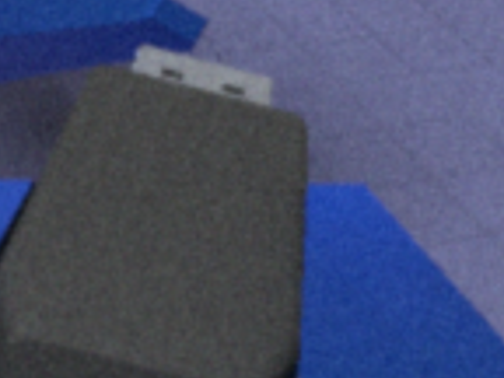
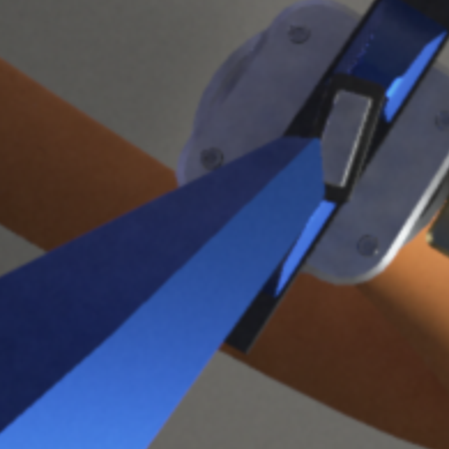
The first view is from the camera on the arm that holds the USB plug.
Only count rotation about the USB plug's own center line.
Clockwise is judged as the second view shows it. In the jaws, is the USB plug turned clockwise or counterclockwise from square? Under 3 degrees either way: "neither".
counterclockwise
